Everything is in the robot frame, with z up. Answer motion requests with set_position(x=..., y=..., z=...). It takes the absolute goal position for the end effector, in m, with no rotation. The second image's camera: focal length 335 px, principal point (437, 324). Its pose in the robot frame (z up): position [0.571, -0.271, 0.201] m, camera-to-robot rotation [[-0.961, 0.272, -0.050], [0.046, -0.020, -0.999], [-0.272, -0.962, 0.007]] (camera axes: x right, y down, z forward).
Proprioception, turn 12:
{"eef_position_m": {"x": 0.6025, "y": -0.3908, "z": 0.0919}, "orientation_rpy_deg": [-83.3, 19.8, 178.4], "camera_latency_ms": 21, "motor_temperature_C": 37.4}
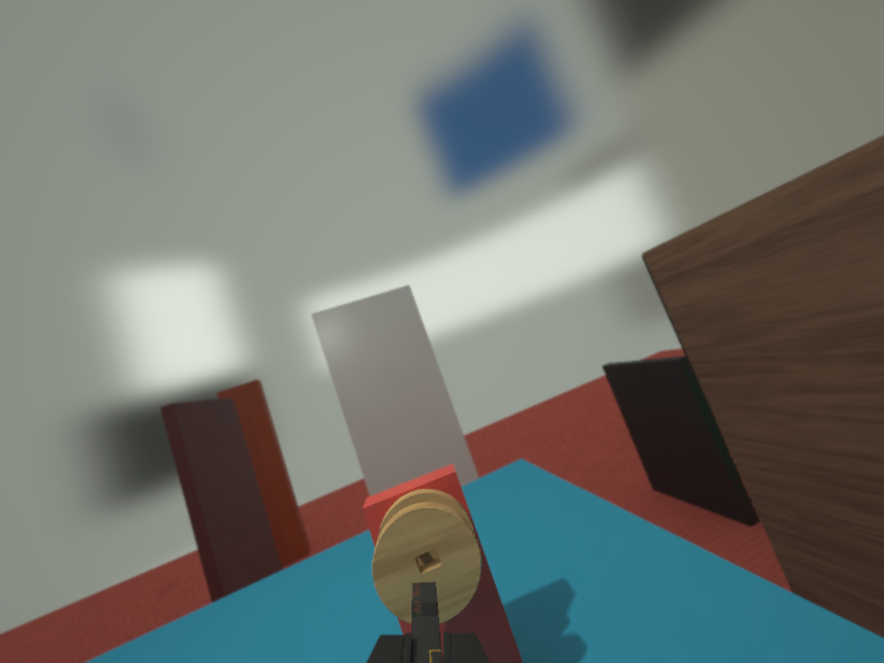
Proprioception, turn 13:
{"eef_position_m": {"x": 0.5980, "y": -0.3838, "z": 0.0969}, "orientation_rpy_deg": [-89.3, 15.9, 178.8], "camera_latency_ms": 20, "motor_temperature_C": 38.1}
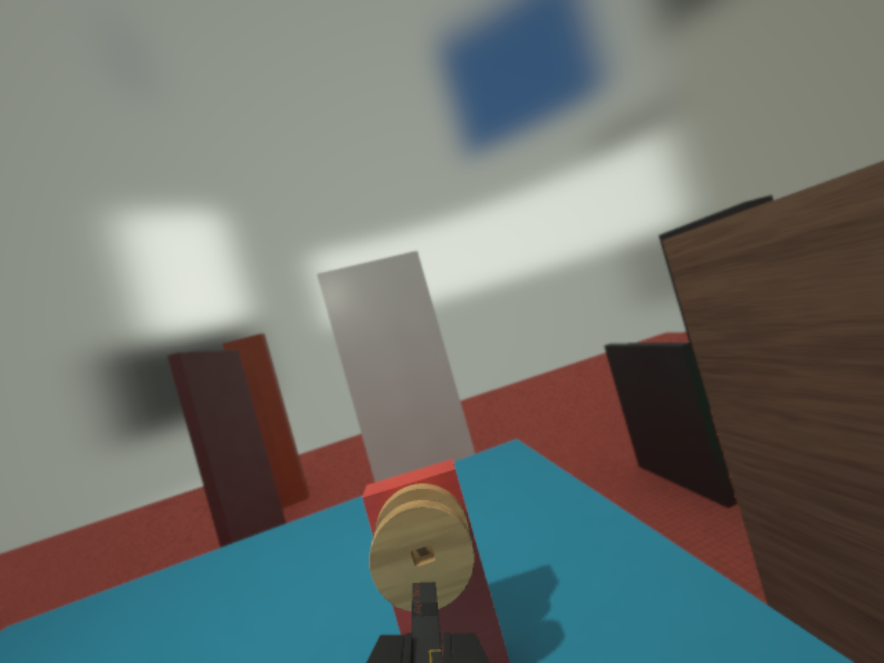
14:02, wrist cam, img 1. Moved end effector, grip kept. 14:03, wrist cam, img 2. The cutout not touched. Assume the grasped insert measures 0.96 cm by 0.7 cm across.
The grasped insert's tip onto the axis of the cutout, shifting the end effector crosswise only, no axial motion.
set_position(x=0.5983, y=-0.3838, z=0.0968)

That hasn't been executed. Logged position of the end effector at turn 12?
{"x": 0.6025, "y": -0.3908, "z": 0.0919}

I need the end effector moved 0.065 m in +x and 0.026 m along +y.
set_position(x=0.6630, y=-0.3578, z=0.0969)
